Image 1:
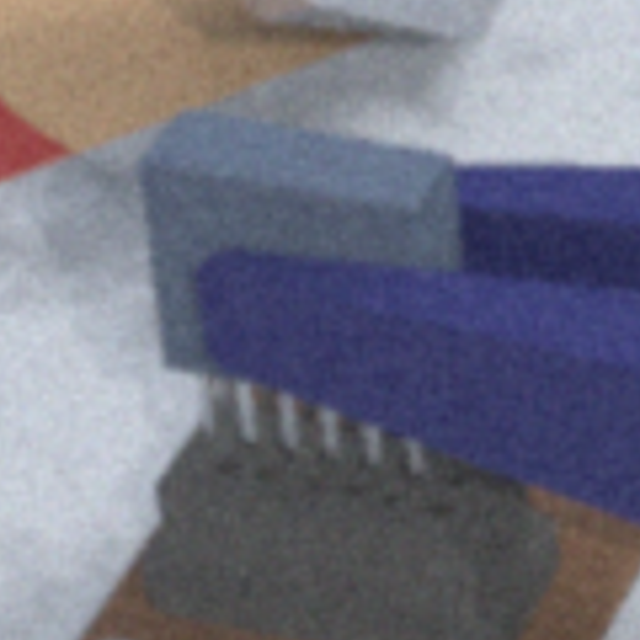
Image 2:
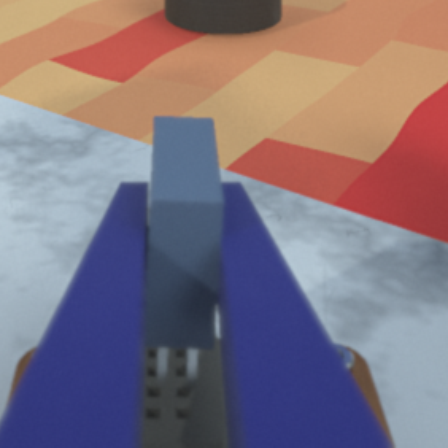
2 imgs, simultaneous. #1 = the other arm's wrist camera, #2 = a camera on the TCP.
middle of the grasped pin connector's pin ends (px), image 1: (324, 436)
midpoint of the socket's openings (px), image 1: (340, 471)
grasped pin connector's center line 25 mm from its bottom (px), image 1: (296, 164)
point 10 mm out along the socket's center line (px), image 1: (327, 369)
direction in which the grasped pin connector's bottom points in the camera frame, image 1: [-0.02, 0.78, 0.63]
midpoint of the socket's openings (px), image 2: (169, 361)
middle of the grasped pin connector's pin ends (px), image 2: (175, 337)
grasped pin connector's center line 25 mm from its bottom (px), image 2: (185, 159)
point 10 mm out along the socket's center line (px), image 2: (169, 292)
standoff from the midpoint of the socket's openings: 3 mm
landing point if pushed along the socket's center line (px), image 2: (175, 353)
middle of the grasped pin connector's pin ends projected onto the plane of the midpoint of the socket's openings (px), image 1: (327, 461)
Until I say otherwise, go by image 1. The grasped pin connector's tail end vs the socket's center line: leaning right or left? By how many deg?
right, 1°
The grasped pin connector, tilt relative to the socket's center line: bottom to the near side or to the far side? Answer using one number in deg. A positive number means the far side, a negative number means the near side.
-2
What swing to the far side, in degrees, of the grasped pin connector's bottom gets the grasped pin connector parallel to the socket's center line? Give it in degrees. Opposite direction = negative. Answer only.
+2
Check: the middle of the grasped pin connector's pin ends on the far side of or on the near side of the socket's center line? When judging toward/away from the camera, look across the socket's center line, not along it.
far side
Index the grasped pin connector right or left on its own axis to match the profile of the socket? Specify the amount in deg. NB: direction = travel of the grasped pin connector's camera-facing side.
0°
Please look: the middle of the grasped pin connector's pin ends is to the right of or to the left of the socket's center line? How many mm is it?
left, 1 mm
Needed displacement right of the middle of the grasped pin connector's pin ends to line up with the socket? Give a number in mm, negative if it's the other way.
+1
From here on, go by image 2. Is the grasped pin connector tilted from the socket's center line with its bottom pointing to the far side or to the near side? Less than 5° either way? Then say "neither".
neither
